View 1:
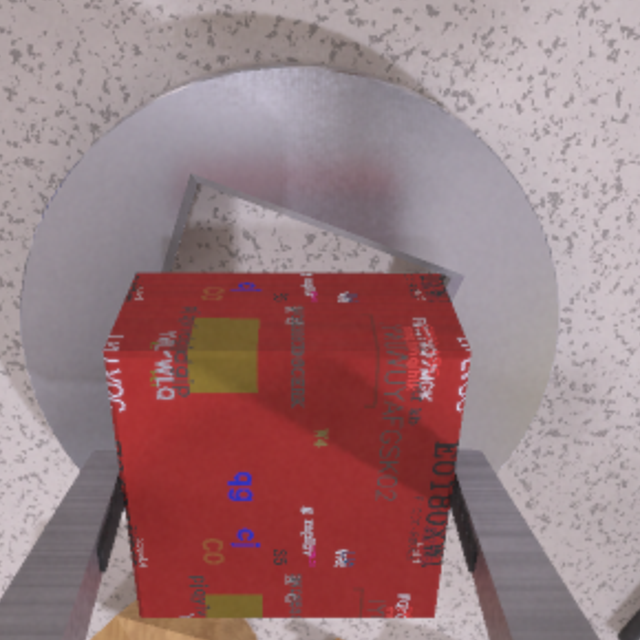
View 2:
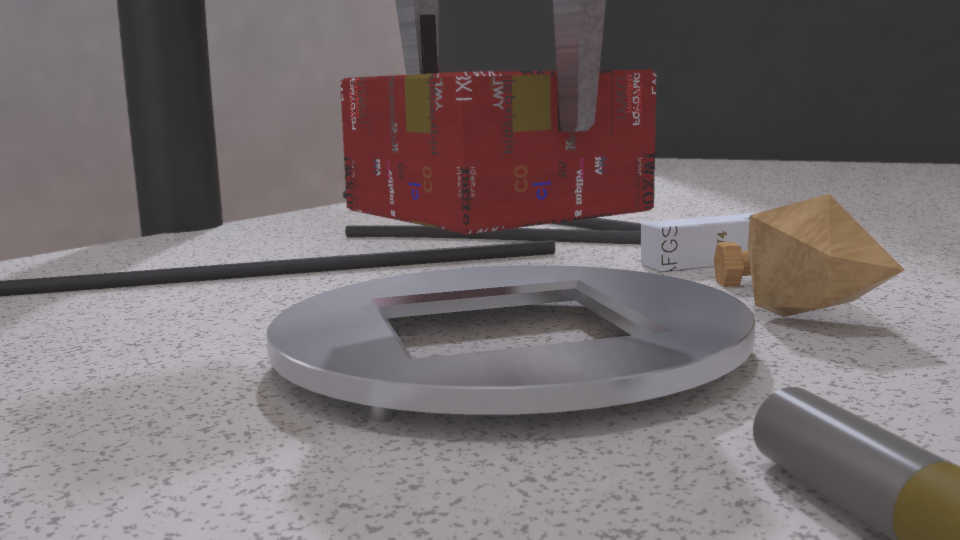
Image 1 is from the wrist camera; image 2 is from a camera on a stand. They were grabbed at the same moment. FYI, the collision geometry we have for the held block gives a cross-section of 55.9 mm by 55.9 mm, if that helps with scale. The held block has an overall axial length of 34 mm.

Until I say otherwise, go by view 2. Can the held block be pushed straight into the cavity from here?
No. Twist the held block 20 degrees clockwise, as seen from its tail end. Move the held block 2.1 mm right. Then slide it straight in.
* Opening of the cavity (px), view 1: x=281, y=352
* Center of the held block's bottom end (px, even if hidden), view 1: x=287, y=402
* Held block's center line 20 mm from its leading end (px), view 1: x=287, y=456
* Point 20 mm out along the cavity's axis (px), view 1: x=280, y=393
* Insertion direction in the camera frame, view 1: [0.00, -0.55, 0.84]
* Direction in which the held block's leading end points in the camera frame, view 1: [0.00, -0.56, 0.83]
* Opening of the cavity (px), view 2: x=507, y=313
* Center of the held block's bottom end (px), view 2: x=495, y=210
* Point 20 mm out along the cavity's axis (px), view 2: x=504, y=237
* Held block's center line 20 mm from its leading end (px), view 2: x=494, y=131
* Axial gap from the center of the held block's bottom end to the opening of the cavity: 26.9 mm
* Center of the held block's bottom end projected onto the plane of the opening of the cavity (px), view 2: x=499, y=313
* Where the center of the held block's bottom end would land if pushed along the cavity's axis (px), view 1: x=287, y=346
